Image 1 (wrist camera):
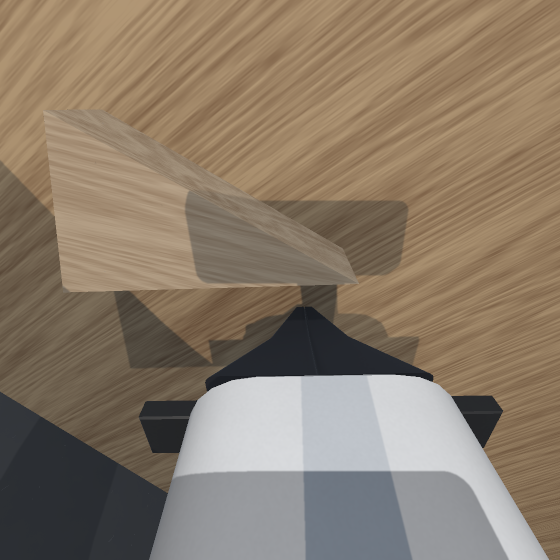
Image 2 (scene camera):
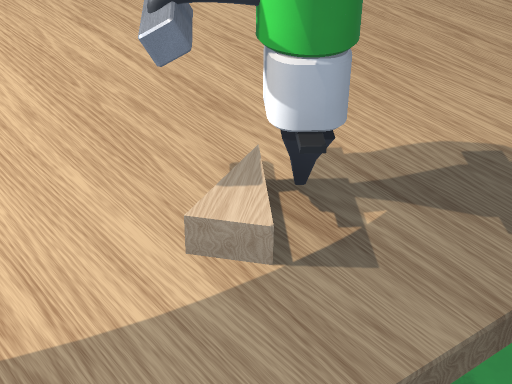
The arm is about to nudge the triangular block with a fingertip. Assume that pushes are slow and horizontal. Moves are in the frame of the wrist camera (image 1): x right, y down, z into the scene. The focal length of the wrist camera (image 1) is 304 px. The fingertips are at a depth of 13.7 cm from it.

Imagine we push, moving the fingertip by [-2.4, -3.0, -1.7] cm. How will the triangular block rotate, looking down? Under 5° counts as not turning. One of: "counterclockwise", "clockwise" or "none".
counterclockwise

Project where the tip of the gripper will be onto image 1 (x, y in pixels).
[245, 241]

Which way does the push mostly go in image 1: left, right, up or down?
up

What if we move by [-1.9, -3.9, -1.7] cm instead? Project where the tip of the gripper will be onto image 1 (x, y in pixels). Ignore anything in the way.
[259, 218]
